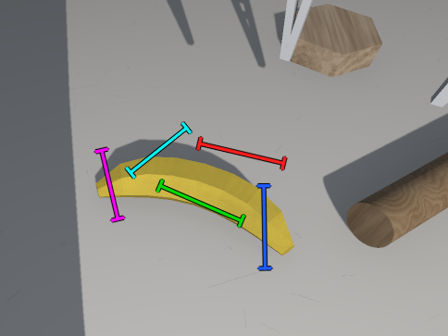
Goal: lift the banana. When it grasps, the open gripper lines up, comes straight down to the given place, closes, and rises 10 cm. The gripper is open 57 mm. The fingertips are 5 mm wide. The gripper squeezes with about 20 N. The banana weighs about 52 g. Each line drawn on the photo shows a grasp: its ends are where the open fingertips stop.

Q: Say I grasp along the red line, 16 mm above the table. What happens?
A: The fingers miss it, and close on air.
